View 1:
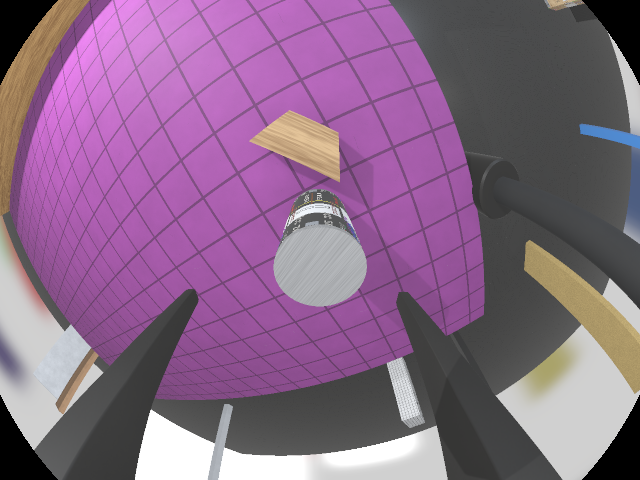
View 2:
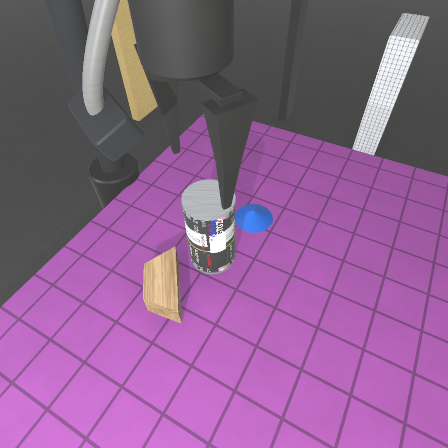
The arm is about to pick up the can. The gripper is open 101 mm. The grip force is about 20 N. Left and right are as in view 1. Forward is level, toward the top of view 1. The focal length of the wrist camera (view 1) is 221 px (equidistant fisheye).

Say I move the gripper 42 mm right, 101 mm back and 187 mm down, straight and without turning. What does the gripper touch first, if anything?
The can

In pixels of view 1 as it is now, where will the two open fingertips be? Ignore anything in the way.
(302, 269) and (371, 268)

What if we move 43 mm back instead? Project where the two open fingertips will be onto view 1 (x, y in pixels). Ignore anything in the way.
(219, 347) and (382, 350)

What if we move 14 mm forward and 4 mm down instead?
(192, 266) and (399, 268)

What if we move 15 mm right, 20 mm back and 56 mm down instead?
(253, 270) and (388, 270)

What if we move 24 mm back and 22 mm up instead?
(197, 356) and (398, 361)

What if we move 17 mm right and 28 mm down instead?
(241, 267) and (408, 266)

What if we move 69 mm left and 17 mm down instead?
(130, 271) and (262, 280)

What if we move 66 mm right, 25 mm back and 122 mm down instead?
(320, 239) and (414, 239)

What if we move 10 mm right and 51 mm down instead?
(240, 249) and (387, 249)
